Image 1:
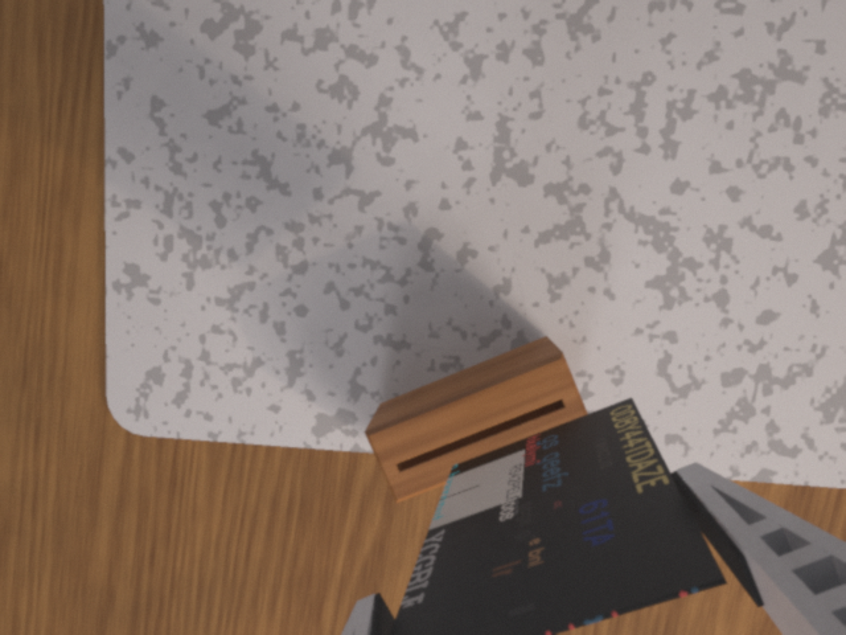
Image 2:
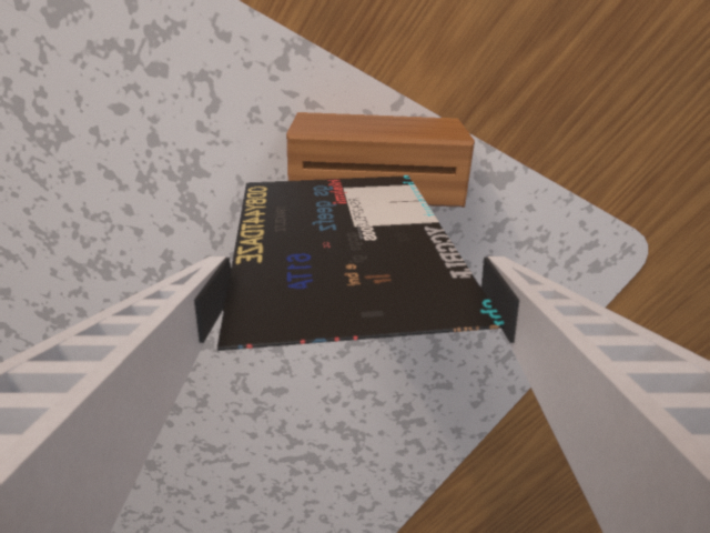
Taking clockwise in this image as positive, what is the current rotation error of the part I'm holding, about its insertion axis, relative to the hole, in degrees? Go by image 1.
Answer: -2°
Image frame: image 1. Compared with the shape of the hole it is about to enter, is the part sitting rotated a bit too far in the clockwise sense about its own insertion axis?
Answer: No
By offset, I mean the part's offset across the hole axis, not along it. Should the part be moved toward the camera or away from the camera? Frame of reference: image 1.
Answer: away from the camera
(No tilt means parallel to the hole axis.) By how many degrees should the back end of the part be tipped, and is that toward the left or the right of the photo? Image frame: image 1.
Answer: 8°, toward the right.
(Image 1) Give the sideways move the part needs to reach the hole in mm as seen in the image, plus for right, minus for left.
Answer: -17 mm
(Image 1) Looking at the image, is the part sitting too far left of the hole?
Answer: No
